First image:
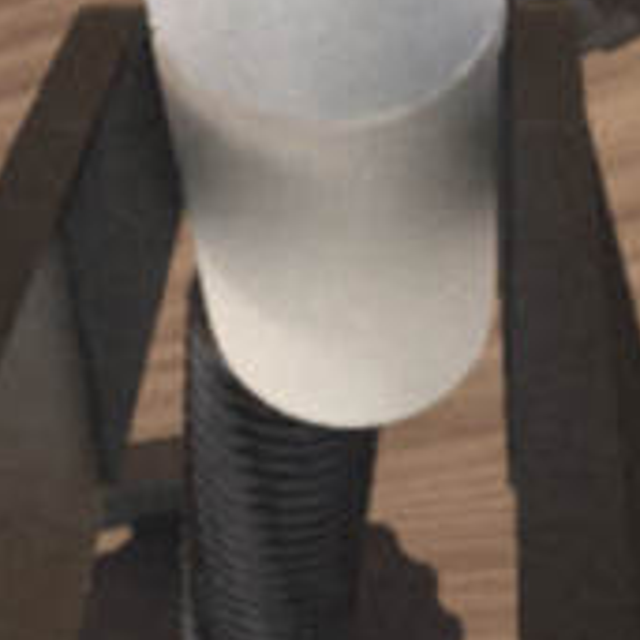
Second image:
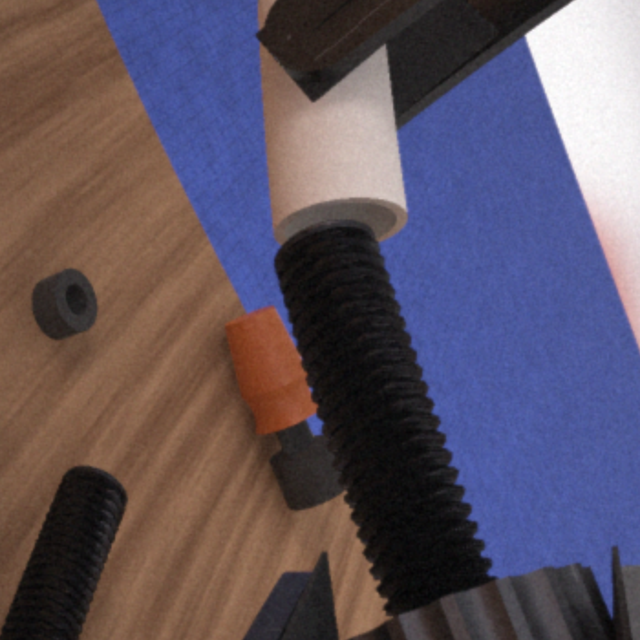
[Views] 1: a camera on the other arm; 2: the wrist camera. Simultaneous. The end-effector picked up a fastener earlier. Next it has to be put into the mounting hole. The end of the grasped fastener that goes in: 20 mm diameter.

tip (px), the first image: [291, 301]
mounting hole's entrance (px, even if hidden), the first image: [350, 296]
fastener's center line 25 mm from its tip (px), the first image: [280, 446]
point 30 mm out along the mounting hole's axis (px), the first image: [363, 425]
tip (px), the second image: [324, 248]
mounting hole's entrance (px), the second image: [340, 226]
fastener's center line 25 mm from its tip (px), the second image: [362, 369]
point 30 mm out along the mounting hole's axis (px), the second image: [361, 381]
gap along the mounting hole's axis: 6 mm
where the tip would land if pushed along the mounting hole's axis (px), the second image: [320, 219]
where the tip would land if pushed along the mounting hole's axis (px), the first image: [287, 273]
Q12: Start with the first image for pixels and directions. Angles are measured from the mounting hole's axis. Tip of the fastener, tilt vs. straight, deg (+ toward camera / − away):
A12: -10°
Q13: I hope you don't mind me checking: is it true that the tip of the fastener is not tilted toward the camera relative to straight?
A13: Yes
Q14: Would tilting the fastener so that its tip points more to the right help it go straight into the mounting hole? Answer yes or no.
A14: no
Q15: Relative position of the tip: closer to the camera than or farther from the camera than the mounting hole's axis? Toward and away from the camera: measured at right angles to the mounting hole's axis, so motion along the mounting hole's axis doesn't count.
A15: farther
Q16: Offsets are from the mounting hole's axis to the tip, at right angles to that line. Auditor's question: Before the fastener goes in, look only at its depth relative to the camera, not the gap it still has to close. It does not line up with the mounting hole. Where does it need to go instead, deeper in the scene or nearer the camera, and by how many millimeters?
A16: Nearer the camera, 3 mm
